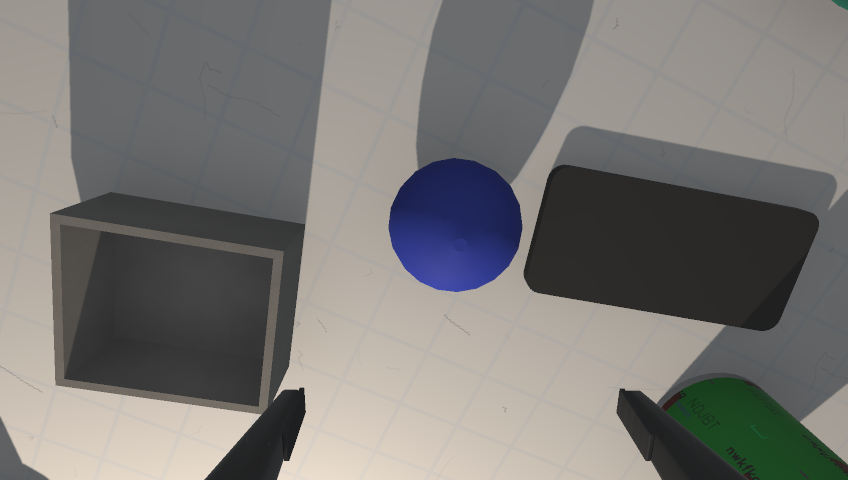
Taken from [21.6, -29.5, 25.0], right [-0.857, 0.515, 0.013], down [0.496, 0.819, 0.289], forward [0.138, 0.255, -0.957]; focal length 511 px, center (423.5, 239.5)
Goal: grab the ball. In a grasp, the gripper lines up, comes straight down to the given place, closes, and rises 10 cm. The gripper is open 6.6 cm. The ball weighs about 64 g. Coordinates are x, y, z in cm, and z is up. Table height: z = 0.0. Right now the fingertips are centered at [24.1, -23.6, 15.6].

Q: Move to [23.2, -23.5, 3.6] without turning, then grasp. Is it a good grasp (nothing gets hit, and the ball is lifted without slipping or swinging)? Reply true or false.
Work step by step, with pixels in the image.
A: Open fingertips: [382, 228] and [534, 229]
Their height above the table: 3.6 cm
Way in: clear.
The fingers overlap it by 2.3 cm from their tips.
Width at the pads: 5.6 cm
Once gripped, the pads press on it about 10° from head-on.
Weight: about 64 g
Center of mass: [455, 225], 0.1 cm horizontally from the middle of where it's gripped
The pads can hold that.
Answer: true

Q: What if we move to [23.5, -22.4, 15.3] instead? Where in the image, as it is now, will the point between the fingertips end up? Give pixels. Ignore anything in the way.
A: [511, 416]
